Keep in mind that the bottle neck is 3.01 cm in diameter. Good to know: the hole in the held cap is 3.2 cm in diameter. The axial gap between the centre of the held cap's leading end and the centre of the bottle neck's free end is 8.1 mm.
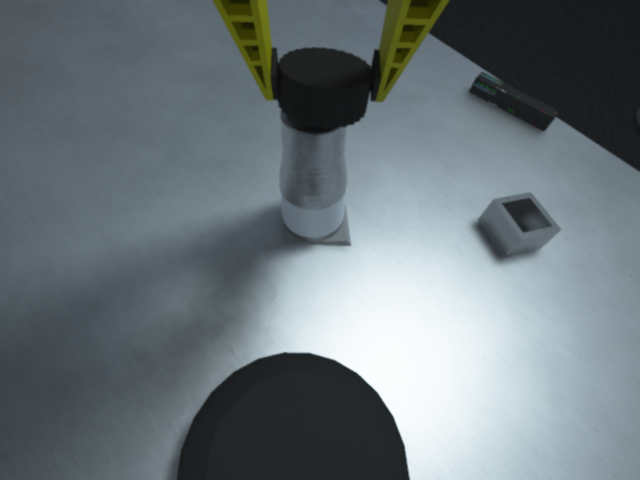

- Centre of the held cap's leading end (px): [322, 104]
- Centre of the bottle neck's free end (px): [313, 111]
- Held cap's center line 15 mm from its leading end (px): [326, 68]
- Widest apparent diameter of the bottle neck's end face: 65 px
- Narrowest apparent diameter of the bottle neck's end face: 41 px
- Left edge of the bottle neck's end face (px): [281, 110]
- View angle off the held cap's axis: 62°
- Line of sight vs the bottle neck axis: 53°
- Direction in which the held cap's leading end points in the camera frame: [-0.10, 0.68, 0.73]
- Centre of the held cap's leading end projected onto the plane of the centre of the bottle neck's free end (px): [321, 120]
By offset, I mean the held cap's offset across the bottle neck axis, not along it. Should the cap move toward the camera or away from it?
away
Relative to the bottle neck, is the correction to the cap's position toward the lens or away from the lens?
Away from the lens
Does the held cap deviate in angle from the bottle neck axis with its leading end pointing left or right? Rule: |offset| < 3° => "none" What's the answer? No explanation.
Left
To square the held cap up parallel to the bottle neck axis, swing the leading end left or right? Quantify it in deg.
Right, 4°
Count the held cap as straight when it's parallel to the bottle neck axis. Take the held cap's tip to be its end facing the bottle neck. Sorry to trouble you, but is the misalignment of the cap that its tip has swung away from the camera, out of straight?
No
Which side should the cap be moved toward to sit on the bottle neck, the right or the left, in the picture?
left
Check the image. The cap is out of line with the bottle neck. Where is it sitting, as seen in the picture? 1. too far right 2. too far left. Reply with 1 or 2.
1
